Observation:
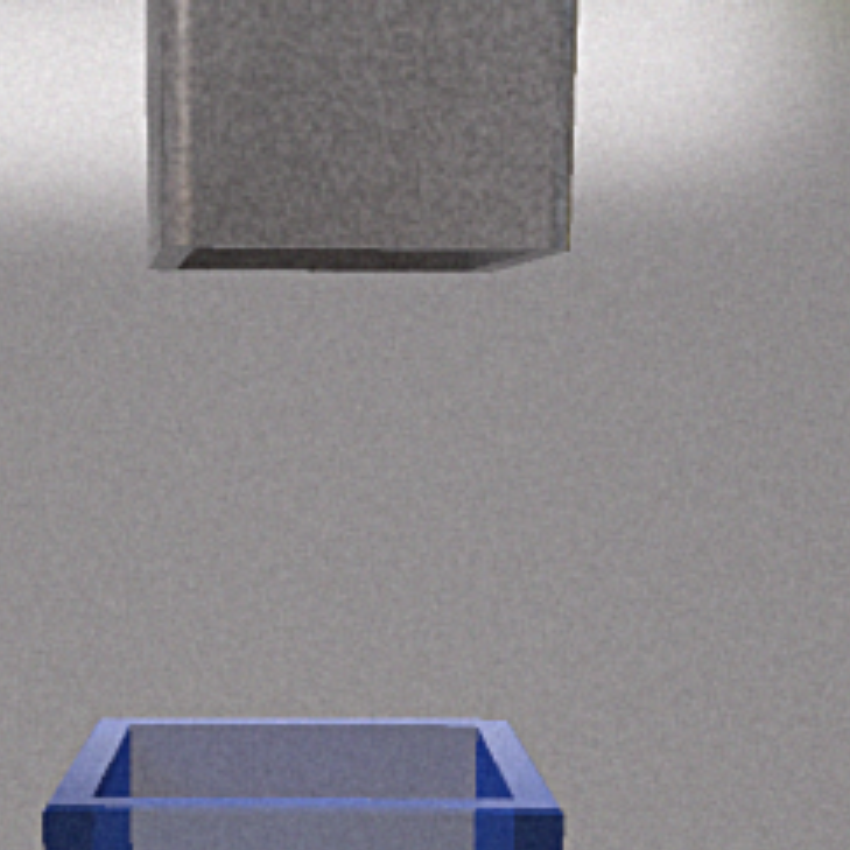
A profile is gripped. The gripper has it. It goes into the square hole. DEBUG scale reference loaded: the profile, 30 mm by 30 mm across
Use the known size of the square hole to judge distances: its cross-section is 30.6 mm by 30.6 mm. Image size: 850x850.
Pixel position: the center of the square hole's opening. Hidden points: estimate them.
(303,757)
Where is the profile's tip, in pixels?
(343,260)
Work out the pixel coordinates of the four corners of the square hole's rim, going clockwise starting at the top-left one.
(130,723), (477,725), (514,799), (91,796)
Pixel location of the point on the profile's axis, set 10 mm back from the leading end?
(344,127)
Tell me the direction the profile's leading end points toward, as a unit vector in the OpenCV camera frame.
[0.00, 0.97, 0.22]
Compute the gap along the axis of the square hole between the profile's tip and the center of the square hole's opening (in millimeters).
39
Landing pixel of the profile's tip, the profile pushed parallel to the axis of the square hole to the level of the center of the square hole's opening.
(338,740)
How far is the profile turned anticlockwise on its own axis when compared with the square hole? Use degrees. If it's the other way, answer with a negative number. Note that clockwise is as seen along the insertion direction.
7
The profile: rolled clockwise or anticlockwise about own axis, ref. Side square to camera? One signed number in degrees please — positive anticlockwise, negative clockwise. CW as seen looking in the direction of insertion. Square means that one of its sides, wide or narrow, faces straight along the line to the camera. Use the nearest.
8
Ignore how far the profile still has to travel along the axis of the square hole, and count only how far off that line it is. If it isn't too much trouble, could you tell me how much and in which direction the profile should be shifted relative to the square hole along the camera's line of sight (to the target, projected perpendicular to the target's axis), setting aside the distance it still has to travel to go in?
7 mm toward the camera
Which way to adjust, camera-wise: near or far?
Near.
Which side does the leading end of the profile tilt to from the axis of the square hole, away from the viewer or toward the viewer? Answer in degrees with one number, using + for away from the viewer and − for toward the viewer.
0
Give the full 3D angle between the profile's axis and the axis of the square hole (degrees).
0
